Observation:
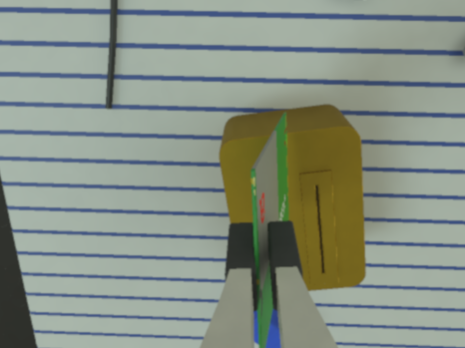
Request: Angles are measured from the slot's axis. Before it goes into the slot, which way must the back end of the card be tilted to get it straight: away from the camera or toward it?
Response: The back end must be tilted 9.7° away from the camera.

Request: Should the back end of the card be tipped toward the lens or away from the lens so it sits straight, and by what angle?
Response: Away from the lens, 9.7°

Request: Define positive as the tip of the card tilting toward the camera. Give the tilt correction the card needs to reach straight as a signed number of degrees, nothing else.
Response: 9.7

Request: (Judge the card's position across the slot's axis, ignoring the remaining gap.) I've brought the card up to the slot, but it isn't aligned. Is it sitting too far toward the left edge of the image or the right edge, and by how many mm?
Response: The left edge, 7.5 mm

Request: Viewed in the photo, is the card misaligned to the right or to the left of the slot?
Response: Left

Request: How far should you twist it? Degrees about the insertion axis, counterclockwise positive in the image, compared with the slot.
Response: +4.2

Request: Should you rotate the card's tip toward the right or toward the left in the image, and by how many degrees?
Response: Toward the left, 8.4°

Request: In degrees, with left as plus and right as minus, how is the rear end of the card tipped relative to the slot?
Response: +8.4°

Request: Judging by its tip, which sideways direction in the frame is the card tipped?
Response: Right

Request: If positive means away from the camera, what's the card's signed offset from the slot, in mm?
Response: -43.1 mm
